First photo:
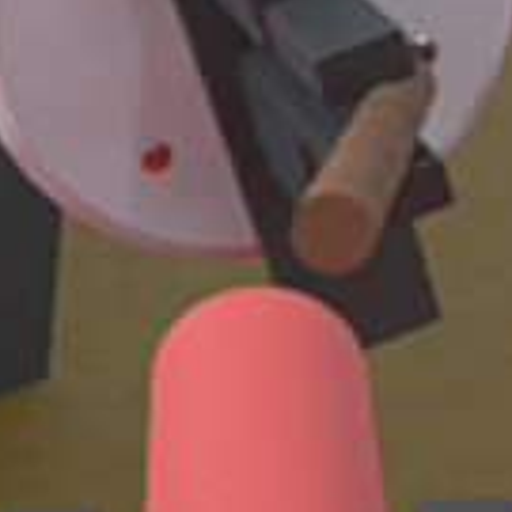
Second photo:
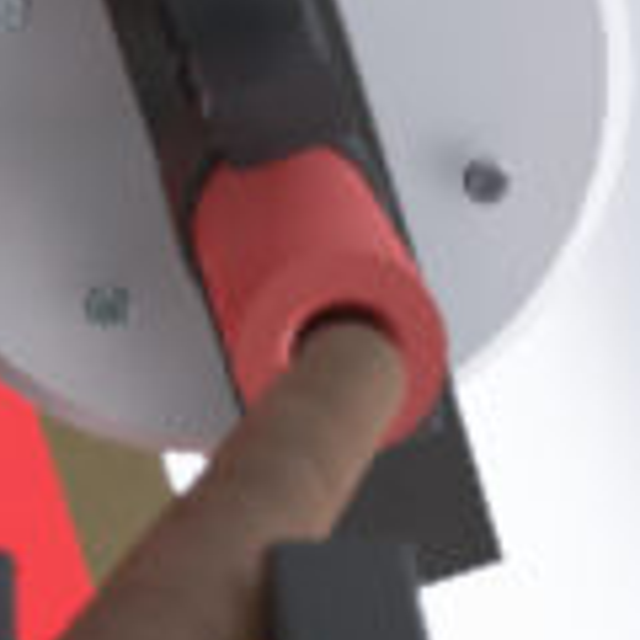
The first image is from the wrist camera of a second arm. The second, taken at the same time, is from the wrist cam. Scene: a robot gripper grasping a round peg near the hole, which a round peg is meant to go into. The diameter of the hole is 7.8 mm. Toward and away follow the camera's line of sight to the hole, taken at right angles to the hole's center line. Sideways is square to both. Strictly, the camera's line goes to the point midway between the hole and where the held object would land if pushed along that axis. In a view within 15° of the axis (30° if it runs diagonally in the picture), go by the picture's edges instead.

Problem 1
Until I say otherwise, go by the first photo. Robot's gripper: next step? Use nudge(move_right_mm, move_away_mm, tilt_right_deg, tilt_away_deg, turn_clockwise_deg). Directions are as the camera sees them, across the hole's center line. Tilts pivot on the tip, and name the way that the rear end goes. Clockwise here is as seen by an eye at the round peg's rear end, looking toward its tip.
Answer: nudge(-6.8, -1.7, -9, -13, 0)
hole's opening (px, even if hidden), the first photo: (259, 382)
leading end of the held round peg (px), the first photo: (332, 233)
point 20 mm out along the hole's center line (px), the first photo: (253, 260)
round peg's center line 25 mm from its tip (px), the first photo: (363, 173)
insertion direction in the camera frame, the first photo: [0.00, 0.47, -0.88]
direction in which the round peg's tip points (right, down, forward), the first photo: [-0.18, 0.27, -0.94]
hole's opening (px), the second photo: (342, 354)
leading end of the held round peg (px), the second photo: (348, 381)
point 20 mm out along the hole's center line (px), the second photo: (379, 439)
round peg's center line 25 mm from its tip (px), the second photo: (290, 463)
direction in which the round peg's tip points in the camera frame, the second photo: [0.26, -0.16, 0.95]
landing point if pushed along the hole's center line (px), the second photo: (300, 271)
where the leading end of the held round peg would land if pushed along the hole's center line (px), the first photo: (353, 394)
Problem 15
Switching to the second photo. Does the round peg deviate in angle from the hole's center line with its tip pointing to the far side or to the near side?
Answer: far side
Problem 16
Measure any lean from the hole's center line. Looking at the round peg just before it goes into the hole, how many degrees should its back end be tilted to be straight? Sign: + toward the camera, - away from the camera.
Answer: -12°
